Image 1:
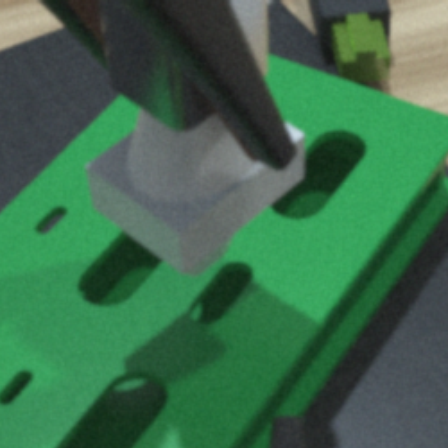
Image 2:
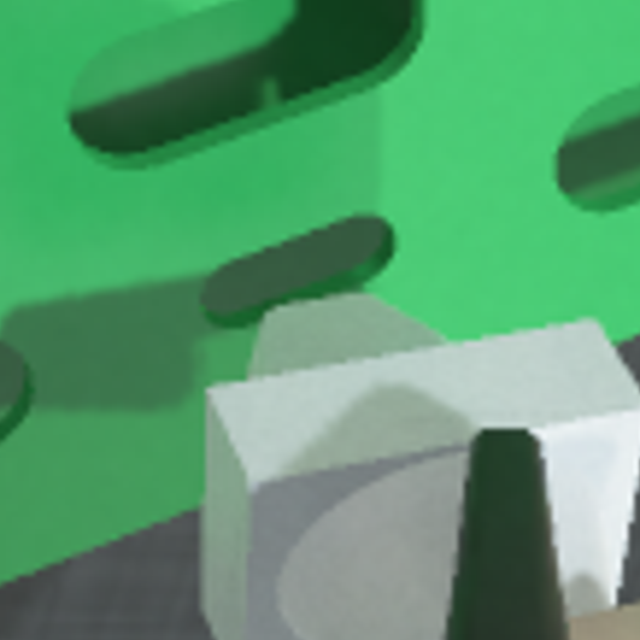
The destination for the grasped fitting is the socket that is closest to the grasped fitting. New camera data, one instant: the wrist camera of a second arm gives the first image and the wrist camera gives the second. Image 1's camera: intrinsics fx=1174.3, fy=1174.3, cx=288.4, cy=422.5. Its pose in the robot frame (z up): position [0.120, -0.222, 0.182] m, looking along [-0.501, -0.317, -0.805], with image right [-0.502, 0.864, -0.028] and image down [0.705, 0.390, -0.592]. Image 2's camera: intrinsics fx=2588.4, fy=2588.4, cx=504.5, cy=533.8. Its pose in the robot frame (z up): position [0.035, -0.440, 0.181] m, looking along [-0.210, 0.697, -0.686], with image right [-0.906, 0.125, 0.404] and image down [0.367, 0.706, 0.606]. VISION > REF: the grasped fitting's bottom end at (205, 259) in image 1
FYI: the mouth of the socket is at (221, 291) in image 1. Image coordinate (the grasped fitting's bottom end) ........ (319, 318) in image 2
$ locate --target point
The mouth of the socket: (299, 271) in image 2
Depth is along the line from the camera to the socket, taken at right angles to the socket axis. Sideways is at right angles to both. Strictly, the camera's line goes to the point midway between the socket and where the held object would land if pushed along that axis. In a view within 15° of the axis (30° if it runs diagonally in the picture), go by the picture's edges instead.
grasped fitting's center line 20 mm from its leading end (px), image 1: (198, 181)
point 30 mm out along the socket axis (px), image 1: (208, 168)
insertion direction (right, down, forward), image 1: [0.03, 0.59, 0.81]
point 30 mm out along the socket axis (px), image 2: (444, 495)
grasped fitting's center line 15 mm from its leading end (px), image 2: (384, 444)
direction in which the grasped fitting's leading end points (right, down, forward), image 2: [-0.37, -0.67, 0.65]
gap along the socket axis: 9 mm
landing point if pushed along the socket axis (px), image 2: (280, 257)
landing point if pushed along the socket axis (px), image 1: (209, 292)
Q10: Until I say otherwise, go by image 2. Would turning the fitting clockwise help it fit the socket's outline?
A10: No.
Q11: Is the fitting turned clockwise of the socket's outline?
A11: Yes.
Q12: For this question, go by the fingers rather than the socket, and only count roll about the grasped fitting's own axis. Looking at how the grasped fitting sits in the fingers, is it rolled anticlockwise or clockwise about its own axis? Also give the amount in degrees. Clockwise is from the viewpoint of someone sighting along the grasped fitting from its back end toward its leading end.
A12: 0°
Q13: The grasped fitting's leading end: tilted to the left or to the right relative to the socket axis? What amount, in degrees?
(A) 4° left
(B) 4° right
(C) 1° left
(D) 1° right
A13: B
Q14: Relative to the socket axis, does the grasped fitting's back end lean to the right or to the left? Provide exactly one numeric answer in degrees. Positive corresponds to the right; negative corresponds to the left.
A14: -4
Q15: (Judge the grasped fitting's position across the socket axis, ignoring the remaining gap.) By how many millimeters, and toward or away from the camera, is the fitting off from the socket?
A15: 2 mm toward the camera.
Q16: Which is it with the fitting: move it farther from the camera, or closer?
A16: Move it farther from the camera, 2 mm.
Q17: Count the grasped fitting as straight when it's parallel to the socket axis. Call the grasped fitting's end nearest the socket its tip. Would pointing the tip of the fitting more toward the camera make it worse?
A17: Yes
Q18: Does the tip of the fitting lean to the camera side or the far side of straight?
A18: It leans to the camera side, by 3°.
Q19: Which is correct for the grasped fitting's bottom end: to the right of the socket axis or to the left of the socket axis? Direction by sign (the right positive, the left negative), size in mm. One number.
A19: -1
